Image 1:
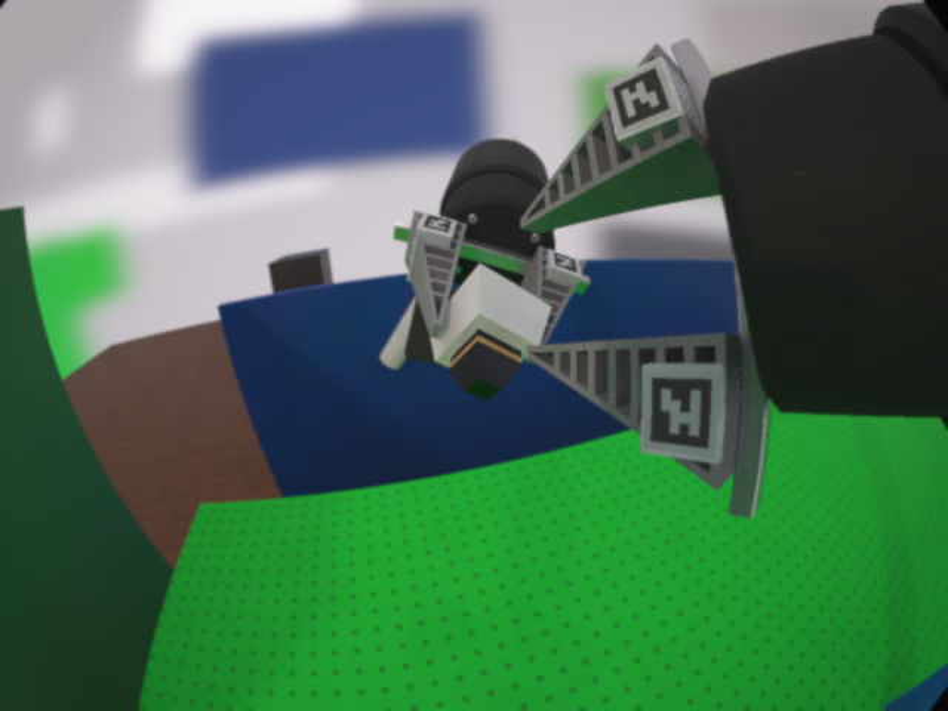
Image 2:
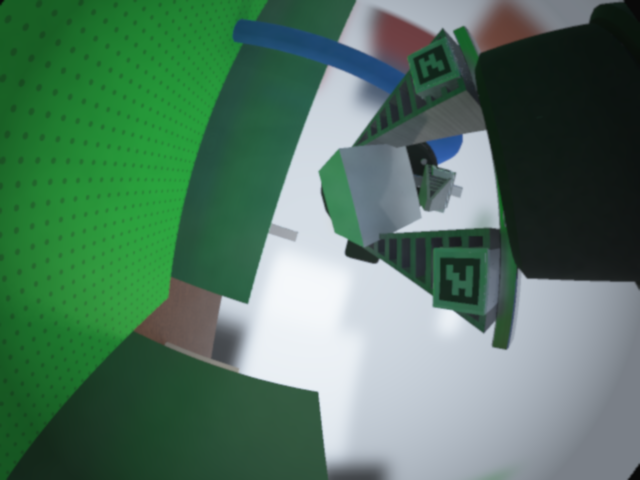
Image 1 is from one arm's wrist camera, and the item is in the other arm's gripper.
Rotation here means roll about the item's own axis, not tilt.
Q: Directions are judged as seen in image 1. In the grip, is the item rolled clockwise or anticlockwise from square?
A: Clockwise
